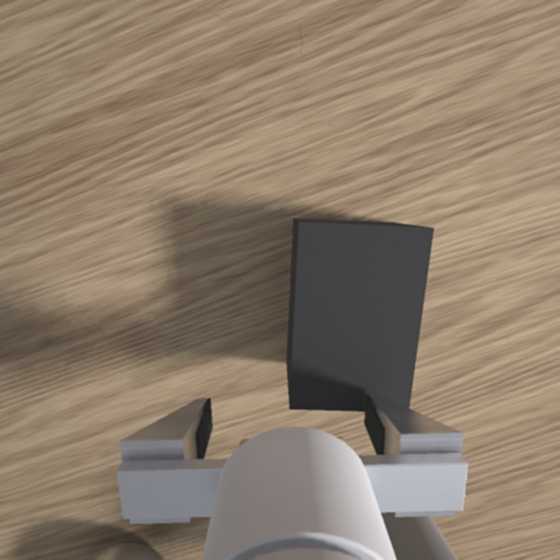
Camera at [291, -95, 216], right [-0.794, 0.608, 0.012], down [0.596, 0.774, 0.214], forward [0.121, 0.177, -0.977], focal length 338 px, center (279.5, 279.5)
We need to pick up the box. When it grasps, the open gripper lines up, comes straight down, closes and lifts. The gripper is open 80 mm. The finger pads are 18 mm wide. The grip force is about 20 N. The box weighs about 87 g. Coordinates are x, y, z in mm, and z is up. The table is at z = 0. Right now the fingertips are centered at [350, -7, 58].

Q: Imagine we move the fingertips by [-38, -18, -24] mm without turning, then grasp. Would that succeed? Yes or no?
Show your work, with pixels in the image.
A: Open fingertips: [250, 327] and [390, 324]
Their height above the table: 33 mm
Way in: a finger hits the box at [405, 323].
Answer: No

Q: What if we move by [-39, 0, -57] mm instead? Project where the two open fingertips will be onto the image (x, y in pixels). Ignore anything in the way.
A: [272, 330] and [390, 327]

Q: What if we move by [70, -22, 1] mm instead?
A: [84, 458] and [234, 454]
